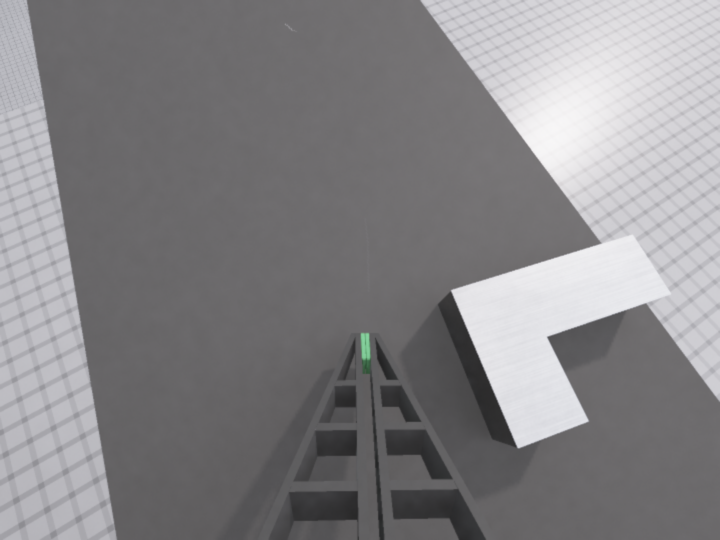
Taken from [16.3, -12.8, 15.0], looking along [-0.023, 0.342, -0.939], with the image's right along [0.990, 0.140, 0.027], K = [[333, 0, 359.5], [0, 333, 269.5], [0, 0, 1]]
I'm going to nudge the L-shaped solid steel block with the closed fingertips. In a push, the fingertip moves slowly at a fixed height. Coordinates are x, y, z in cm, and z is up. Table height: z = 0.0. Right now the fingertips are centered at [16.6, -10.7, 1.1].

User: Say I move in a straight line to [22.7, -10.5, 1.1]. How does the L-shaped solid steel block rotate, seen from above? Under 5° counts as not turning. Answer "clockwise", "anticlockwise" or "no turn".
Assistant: anticlockwise

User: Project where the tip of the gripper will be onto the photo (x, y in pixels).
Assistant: [510, 356]

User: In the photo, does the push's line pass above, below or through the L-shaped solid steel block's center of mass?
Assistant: Below it

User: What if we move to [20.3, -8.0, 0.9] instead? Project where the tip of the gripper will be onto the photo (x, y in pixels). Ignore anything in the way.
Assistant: [455, 291]

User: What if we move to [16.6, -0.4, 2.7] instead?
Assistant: [395, 117]
